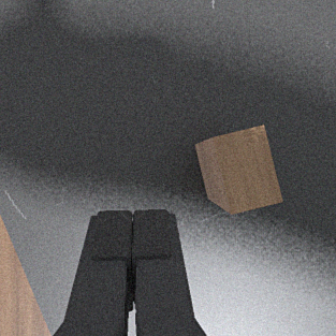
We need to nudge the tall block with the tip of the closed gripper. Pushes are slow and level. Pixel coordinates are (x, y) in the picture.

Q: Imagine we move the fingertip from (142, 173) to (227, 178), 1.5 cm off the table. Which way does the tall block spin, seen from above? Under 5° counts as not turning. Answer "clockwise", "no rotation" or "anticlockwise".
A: anticlockwise
